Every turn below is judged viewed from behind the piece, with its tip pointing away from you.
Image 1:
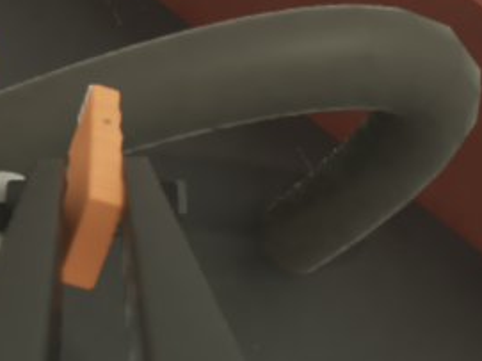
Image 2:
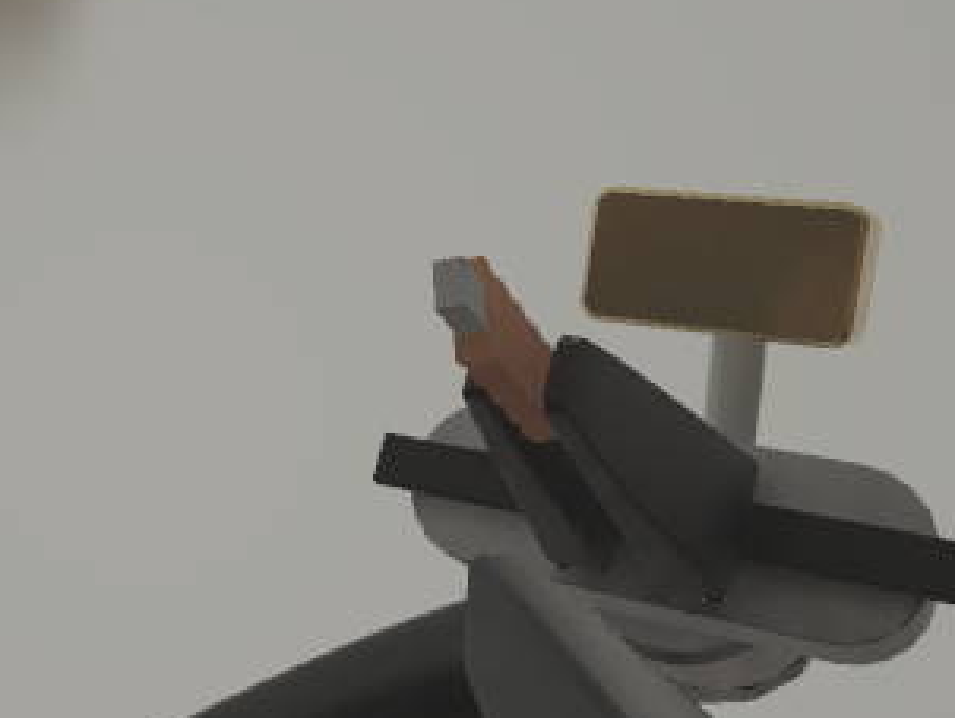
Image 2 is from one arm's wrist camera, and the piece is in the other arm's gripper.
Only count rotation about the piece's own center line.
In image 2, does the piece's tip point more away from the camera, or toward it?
Toward

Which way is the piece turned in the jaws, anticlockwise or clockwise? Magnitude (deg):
Clockwise, 19°

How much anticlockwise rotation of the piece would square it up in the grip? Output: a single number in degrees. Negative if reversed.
+19
